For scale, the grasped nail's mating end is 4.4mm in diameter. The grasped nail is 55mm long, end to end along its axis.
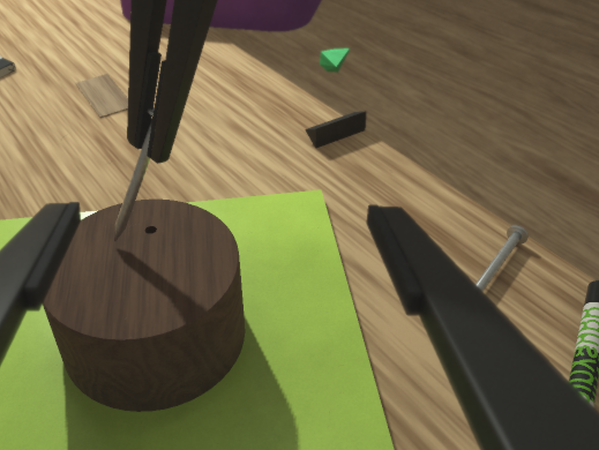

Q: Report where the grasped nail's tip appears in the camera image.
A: (115, 241)

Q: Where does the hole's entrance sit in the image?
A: (150, 229)

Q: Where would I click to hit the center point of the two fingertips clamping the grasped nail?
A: (146, 152)

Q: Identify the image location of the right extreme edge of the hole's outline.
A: (156, 228)

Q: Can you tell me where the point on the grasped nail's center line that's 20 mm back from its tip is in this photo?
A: (130, 196)

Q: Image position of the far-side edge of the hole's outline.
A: (149, 226)

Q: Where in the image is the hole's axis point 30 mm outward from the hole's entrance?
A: (139, 170)

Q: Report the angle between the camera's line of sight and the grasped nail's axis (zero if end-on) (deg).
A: 65°

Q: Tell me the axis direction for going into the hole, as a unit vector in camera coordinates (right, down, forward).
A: [0.08, 0.77, 0.63]

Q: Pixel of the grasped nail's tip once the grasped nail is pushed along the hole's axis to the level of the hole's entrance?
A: (116, 245)

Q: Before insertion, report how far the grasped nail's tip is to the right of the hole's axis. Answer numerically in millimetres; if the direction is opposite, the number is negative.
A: -14.8

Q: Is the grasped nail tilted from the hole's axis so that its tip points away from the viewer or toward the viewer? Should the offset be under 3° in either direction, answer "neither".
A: toward

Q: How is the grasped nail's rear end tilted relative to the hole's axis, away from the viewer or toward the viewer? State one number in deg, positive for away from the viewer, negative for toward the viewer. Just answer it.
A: 13

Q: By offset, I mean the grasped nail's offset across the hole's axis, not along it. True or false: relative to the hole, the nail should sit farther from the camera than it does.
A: True

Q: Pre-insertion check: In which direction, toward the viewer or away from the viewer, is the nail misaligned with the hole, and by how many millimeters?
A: Toward the viewer, 4.7 mm

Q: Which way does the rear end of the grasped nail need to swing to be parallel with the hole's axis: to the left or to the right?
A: left
